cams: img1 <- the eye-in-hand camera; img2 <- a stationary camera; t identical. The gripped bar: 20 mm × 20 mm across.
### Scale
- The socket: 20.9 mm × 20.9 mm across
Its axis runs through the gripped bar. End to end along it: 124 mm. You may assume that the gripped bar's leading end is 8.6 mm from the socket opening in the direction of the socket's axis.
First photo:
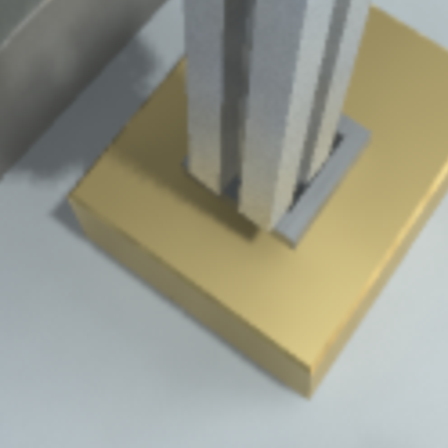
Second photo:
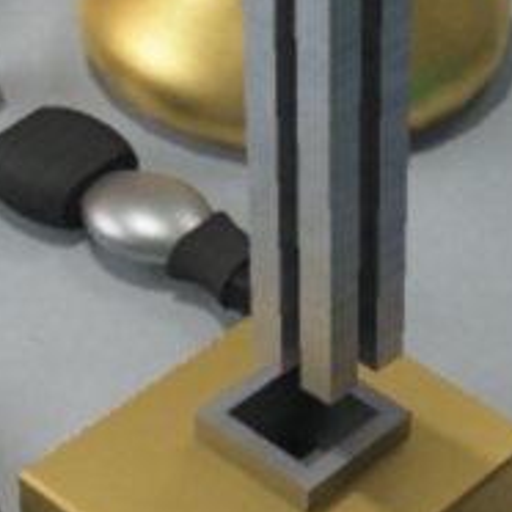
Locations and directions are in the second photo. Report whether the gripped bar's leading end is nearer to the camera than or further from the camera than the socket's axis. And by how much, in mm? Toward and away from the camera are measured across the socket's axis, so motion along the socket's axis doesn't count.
further, 7.0 mm

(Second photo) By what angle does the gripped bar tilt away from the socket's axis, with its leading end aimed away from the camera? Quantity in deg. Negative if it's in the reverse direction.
-2.2

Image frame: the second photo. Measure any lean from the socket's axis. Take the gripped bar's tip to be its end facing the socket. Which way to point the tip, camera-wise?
Away from the camera.

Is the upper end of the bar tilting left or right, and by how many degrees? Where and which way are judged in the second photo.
Left, 3.2 degrees

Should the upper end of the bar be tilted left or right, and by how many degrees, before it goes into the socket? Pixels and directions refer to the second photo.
Right, 3.2 degrees

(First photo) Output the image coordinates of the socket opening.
(277, 147)

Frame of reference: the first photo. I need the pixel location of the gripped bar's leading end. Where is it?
(259, 165)

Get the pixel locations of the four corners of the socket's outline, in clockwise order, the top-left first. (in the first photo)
(266, 85), (345, 136), (289, 213), (208, 158)

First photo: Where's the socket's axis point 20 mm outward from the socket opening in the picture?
(276, 110)

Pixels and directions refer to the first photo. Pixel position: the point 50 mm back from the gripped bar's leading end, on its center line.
(271, 69)

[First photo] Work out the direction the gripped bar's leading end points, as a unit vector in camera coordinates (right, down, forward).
[-0.06, 0.47, 0.88]

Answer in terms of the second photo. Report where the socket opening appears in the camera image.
(303, 412)

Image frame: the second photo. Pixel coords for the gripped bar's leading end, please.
(328, 355)

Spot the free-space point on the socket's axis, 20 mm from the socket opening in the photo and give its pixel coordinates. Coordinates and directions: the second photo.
(307, 334)

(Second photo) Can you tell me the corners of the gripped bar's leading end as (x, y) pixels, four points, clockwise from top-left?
(253, 357), (326, 309), (403, 354), (330, 405)

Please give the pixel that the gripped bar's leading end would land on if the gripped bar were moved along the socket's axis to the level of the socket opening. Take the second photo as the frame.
(325, 389)

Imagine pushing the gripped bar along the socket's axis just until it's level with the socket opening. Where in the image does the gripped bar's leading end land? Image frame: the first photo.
(260, 179)

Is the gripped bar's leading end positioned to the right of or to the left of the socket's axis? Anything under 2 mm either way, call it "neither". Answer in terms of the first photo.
left
